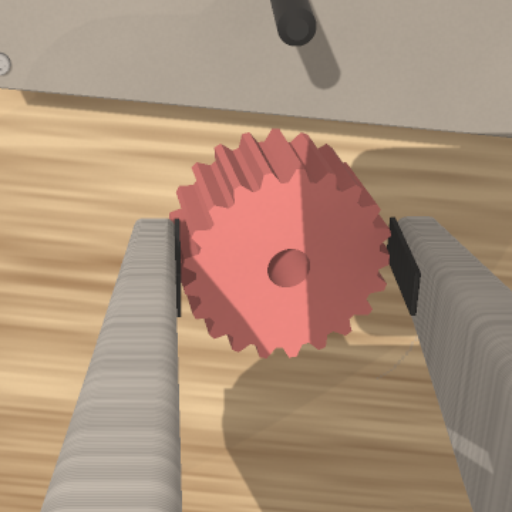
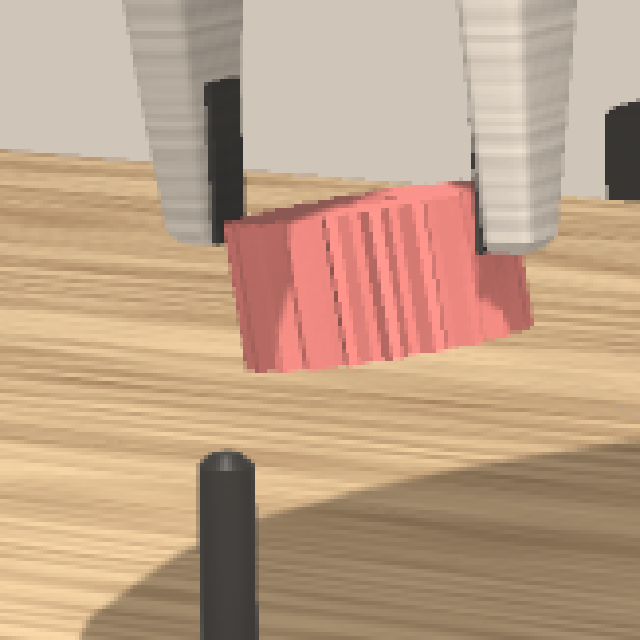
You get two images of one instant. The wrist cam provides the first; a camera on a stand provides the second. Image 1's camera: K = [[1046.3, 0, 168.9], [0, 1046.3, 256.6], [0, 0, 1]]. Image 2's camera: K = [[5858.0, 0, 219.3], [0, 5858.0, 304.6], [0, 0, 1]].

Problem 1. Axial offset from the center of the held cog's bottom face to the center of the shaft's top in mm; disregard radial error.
6.7 mm
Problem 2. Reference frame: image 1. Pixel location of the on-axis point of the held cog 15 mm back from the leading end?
[287, 265]
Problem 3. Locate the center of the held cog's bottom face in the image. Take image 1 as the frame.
[265, 221]
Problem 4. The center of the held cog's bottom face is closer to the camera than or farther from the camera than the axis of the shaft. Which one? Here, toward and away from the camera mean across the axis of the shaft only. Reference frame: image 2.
Farther
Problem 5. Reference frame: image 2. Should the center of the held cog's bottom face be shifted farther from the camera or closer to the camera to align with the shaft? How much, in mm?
Closer, 23.9 mm
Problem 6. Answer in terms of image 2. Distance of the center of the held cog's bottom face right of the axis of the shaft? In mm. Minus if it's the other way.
+17.6
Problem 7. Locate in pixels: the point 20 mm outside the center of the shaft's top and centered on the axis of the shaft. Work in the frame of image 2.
[222, 264]
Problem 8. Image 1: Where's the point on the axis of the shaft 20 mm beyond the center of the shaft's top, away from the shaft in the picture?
[309, 68]
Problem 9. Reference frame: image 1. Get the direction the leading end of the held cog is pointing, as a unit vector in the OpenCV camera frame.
[-0.13, -0.46, 0.88]
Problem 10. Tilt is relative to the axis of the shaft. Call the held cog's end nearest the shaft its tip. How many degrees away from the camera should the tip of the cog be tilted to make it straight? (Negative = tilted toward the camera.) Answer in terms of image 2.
5.0°
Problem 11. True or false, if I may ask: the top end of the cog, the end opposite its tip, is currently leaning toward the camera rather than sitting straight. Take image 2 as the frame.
False
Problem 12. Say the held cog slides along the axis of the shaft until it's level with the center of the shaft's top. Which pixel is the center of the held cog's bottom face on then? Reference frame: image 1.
[263, 204]
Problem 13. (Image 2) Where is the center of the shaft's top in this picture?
[226, 453]
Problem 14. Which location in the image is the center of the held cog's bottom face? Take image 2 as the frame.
[389, 346]
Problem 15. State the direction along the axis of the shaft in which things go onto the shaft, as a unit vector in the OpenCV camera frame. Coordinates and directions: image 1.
[0.03, -0.46, 0.89]
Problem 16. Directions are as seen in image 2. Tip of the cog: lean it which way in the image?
Left
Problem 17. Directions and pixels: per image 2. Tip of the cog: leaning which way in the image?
Right
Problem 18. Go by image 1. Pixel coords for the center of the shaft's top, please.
[297, 29]
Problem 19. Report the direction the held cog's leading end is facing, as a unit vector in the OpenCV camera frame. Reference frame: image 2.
[0.16, 0.98, 0.08]
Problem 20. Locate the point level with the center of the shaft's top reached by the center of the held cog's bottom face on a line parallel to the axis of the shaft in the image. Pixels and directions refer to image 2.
[390, 407]
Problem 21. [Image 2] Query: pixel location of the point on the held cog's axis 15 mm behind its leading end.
[368, 209]
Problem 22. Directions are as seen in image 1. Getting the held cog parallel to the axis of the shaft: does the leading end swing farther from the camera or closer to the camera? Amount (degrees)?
Farther, 2.7°
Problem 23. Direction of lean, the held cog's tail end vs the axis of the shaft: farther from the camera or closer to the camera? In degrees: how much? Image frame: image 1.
Farther, 2.7°
